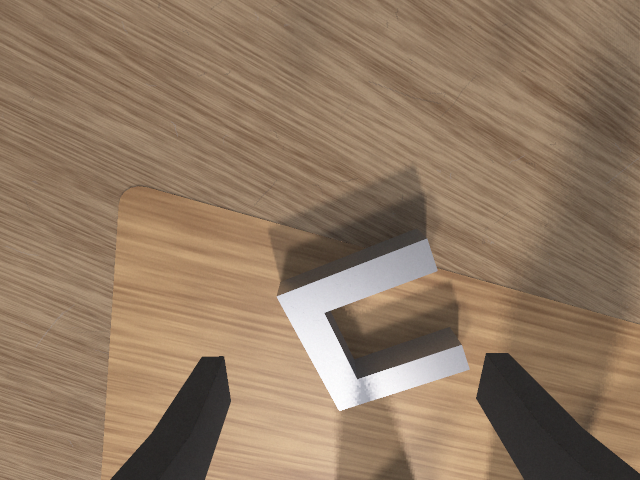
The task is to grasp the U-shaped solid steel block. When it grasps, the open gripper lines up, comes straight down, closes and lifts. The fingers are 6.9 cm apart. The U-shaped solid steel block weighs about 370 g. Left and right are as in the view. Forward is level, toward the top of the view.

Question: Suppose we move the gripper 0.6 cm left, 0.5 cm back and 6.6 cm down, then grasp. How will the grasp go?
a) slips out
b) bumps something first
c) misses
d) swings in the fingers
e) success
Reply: b
